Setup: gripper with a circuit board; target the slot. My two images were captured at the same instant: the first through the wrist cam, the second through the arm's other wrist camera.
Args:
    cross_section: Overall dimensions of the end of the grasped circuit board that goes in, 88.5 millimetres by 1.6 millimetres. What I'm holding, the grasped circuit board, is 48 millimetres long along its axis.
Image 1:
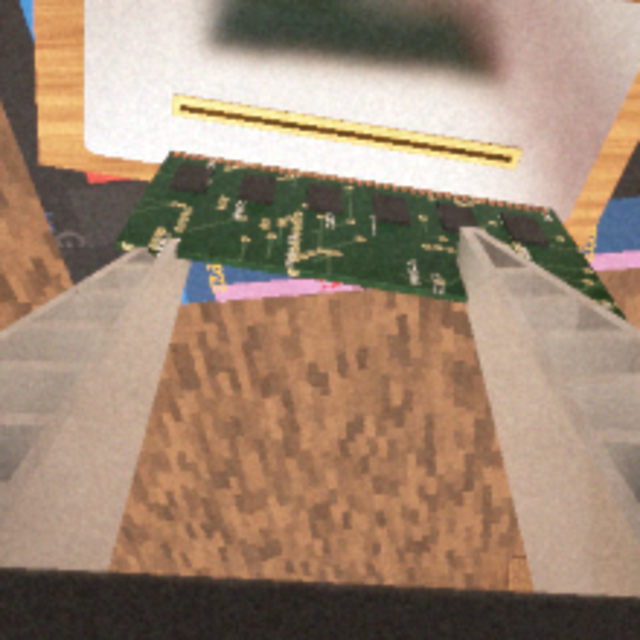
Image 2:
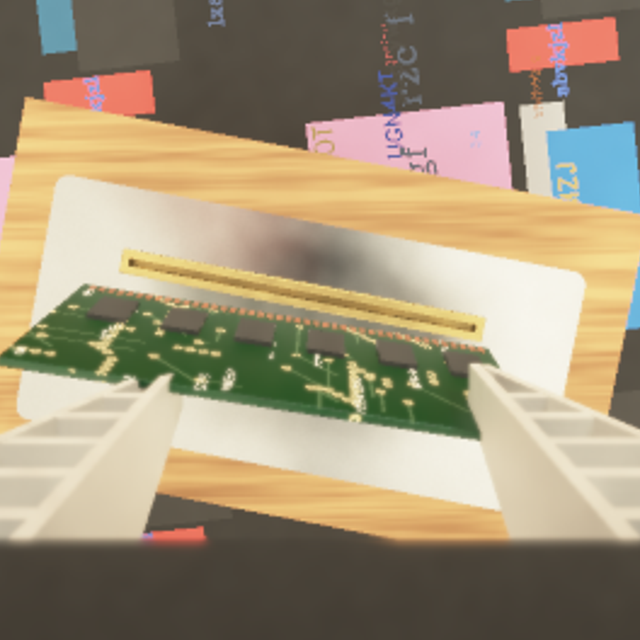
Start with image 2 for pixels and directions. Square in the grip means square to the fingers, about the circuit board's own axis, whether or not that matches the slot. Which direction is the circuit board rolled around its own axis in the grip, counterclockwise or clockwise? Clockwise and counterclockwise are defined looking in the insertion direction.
Clockwise

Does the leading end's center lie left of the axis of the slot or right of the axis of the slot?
Left

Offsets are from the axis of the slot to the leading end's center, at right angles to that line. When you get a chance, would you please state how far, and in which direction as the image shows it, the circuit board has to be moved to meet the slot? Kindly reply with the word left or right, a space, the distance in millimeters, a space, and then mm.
right 2 mm

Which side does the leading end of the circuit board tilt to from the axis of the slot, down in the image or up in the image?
Up

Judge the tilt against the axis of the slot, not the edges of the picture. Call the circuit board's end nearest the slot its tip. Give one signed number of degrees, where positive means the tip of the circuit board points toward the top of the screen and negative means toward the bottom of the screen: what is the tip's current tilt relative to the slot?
11

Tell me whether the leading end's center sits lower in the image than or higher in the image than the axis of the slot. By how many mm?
Lower, 3 mm

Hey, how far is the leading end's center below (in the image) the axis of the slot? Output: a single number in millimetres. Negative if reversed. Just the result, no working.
3
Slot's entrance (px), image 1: (347, 134)
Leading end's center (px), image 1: (359, 181)
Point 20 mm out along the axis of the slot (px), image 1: (349, 173)
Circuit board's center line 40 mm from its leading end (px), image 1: (367, 262)
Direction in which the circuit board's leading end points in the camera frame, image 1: [0.08, -0.43, 0.90]
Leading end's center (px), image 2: (287, 319)
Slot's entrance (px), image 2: (302, 295)
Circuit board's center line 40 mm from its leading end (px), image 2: (276, 386)
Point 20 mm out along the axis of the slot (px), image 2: (298, 301)
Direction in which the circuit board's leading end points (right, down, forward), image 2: [0.00, -0.22, 0.98]
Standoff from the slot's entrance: 29 mm
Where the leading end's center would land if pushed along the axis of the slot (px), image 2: (294, 307)
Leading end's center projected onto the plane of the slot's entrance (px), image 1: (354, 123)
